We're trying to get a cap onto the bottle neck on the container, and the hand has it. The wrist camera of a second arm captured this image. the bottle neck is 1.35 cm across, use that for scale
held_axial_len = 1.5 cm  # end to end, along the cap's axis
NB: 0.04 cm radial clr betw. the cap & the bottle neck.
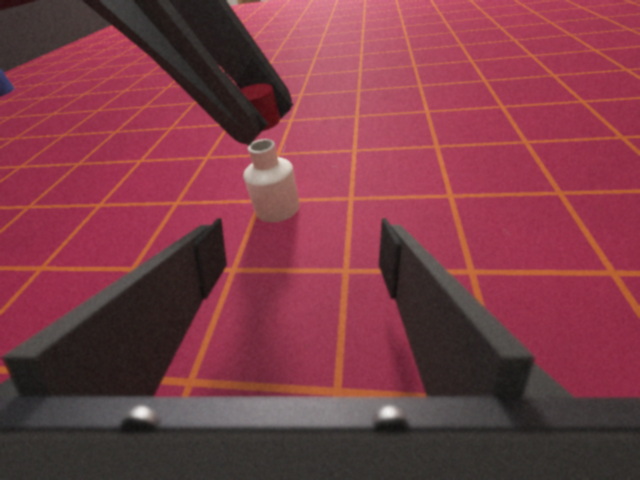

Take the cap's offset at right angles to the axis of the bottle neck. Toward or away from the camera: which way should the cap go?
Toward the camera

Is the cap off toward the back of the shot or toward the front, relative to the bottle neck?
Toward the back

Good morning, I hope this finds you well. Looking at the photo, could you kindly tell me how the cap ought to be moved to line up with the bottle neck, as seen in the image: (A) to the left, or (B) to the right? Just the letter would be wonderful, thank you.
A

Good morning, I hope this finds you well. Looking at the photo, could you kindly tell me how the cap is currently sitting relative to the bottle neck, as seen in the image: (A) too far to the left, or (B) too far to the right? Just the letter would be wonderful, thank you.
B
